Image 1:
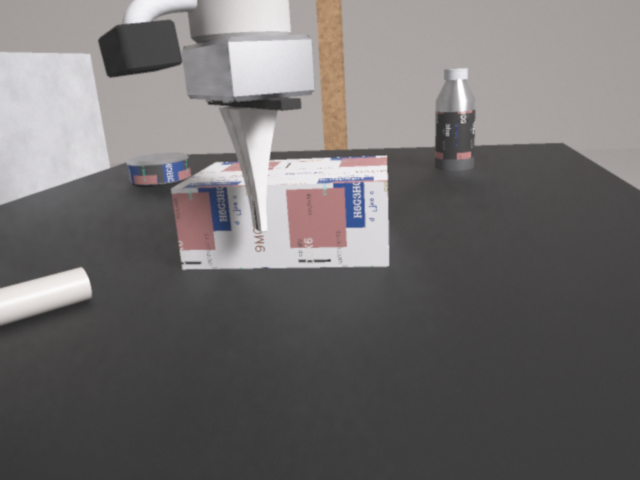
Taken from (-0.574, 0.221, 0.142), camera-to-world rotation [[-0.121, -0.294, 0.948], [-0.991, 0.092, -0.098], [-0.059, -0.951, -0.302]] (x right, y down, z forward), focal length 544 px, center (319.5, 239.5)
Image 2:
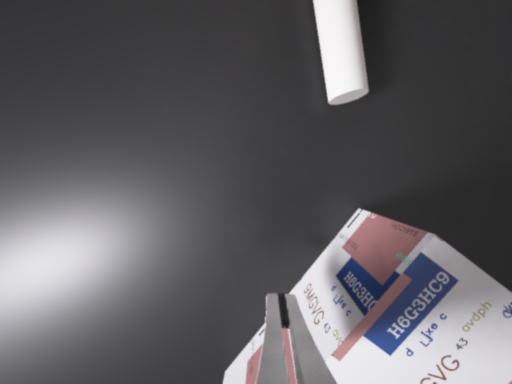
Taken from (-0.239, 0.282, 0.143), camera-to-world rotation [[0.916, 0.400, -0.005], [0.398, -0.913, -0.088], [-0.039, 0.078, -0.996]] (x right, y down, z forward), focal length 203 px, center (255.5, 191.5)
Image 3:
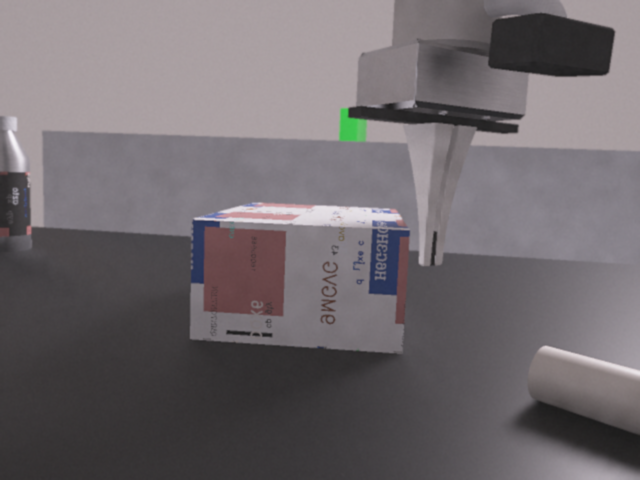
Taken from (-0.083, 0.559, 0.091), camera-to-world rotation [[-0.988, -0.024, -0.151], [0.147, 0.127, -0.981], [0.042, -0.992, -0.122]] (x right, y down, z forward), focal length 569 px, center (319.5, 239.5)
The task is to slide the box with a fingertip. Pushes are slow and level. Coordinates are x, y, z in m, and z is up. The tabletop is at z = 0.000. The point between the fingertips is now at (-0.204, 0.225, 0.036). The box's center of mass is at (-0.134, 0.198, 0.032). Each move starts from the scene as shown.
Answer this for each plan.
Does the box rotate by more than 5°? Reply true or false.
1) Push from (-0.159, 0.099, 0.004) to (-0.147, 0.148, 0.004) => false
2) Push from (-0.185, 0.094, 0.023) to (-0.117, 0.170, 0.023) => true
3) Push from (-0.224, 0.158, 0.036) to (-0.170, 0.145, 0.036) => true
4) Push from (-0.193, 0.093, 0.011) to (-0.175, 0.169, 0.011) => true
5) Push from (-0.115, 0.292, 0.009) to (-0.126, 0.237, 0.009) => false
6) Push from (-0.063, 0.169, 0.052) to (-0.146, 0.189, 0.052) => true
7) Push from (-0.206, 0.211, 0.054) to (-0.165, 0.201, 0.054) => false
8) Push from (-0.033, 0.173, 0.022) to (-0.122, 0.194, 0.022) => false
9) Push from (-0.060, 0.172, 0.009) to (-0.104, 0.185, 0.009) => false
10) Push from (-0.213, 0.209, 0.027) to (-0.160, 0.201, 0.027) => false
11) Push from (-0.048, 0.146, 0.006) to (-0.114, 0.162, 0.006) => true
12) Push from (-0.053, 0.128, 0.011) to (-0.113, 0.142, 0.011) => true
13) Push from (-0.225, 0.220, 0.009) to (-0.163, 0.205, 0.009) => false
